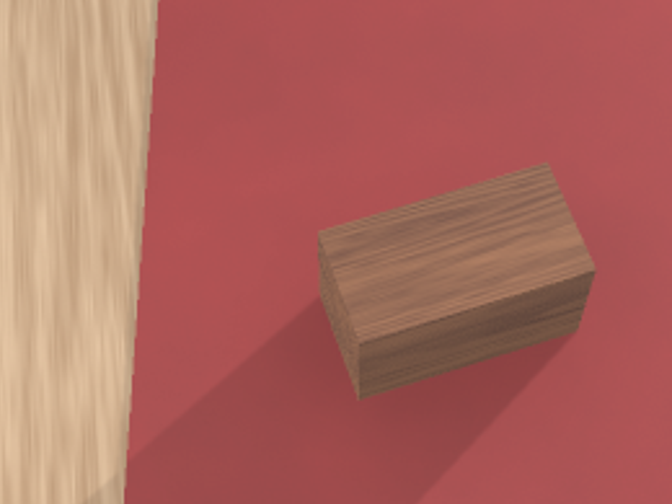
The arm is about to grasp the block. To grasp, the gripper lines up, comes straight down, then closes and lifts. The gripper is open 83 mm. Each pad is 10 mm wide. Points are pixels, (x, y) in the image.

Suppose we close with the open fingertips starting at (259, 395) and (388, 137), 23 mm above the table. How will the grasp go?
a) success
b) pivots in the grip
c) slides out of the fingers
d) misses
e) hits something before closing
c
